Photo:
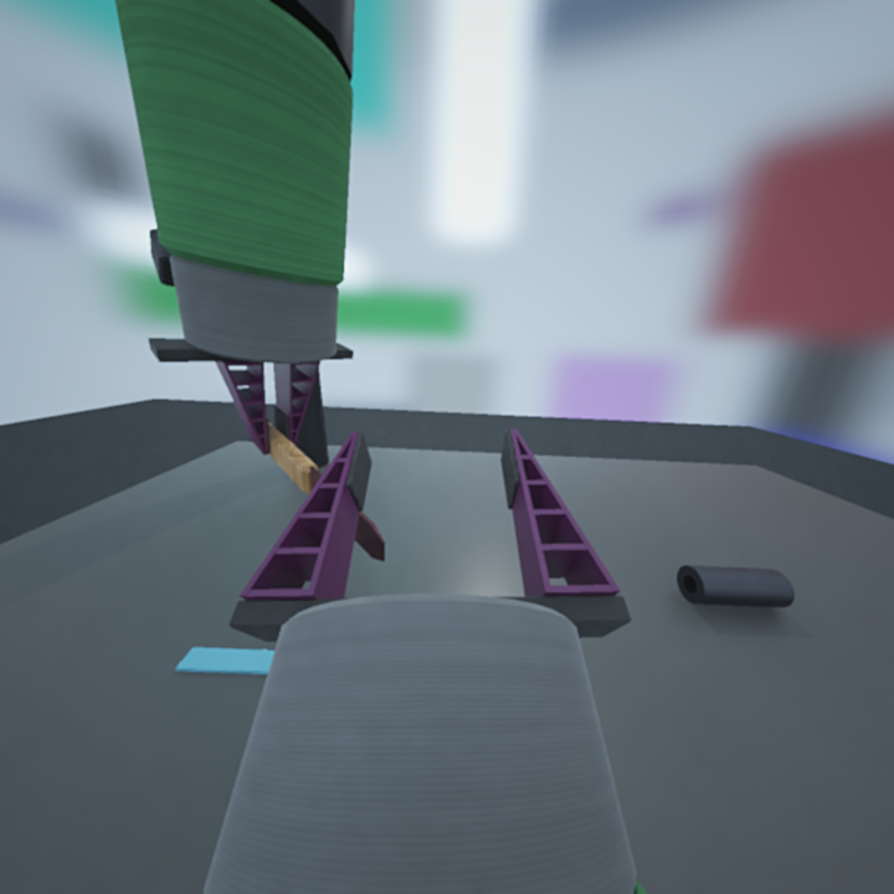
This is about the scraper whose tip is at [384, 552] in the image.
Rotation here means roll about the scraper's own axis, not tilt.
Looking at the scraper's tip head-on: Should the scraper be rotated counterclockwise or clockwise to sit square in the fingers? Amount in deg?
clockwise, 6°
